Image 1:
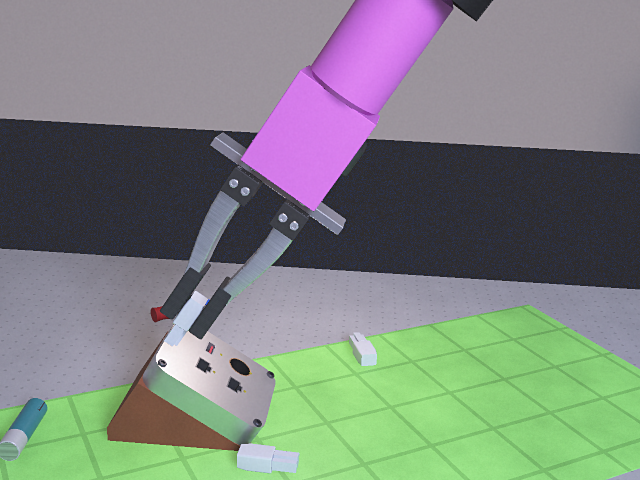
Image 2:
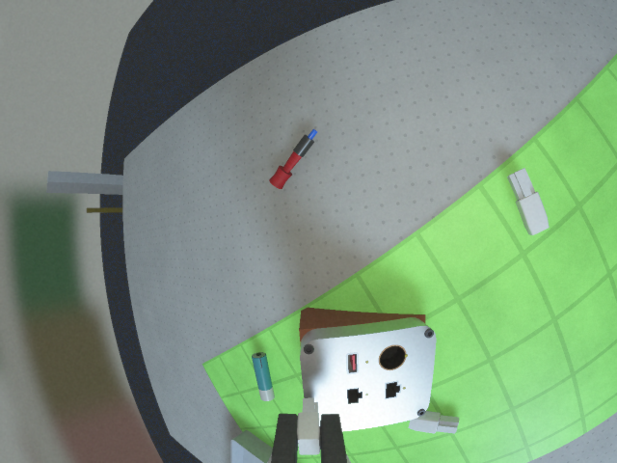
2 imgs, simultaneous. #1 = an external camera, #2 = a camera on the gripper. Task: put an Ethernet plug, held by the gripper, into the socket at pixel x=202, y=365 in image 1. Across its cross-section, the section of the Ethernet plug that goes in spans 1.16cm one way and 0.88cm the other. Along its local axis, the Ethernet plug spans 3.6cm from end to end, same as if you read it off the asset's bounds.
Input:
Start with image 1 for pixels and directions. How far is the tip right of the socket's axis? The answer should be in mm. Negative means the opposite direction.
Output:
-26.6

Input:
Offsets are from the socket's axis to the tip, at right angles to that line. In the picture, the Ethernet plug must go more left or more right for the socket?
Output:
More right

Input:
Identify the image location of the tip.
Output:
(170, 340)

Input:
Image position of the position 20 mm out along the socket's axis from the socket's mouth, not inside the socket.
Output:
(218, 343)

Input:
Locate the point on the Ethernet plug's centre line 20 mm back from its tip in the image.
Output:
(186, 317)

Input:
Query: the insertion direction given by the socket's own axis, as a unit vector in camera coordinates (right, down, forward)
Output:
[-0.56, 0.76, 0.32]

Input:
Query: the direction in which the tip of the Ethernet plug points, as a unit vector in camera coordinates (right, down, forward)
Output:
[-0.56, 0.76, 0.32]

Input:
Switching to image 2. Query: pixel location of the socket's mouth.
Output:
(353, 396)

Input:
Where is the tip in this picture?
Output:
(309, 405)

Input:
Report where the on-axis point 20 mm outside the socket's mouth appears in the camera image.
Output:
(358, 416)

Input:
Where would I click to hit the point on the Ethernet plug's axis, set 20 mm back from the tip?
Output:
(309, 426)

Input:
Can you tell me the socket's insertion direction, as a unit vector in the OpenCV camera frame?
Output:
[0.00, 0.00, 1.00]

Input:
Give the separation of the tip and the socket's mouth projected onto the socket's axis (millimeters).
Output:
3.7

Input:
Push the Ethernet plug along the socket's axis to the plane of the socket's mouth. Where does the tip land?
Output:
(309, 401)

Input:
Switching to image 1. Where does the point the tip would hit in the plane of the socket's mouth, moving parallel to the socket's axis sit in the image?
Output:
(167, 344)
